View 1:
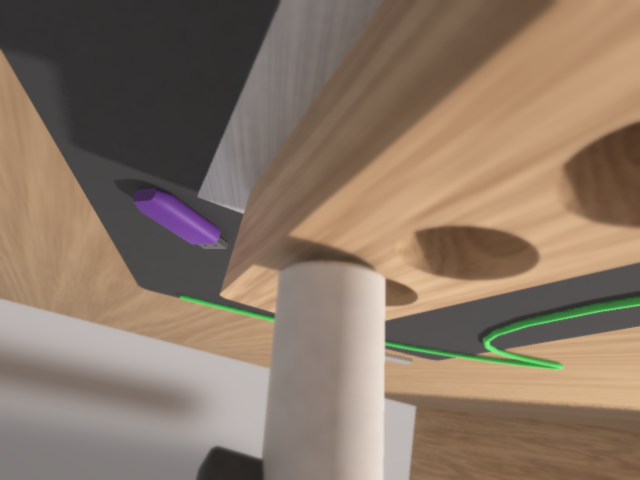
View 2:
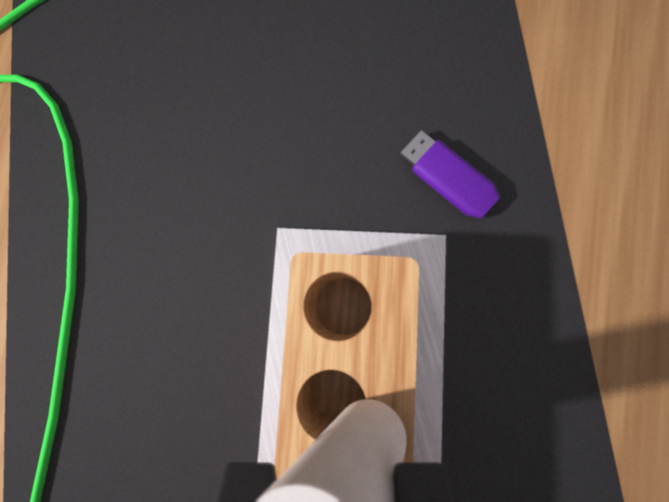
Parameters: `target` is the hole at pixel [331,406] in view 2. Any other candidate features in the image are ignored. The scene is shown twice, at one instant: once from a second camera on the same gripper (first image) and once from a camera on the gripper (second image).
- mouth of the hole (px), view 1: (368, 291)
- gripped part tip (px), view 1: (331, 274)
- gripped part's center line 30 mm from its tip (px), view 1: (324, 423)
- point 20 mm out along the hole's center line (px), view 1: (355, 374)
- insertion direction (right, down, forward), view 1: [0.19, -0.90, 0.39]
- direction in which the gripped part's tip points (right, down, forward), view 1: [0.06, -0.95, 0.32]
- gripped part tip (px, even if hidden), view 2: (370, 436)
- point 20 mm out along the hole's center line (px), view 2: (324, 424)
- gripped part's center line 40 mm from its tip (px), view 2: (343, 489)
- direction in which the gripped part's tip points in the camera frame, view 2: [0.25, 0.17, 0.95]
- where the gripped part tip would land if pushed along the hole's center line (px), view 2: (370, 434)
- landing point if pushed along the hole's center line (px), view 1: (333, 267)
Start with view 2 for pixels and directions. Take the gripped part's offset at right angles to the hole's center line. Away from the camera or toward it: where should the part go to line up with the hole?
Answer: Toward it
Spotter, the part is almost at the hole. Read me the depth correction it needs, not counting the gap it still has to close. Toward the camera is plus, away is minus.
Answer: +5.7 mm
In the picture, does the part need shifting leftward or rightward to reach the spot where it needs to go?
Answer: It needs shifting leftward.
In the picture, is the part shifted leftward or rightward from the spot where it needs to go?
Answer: It's shifted rightward.
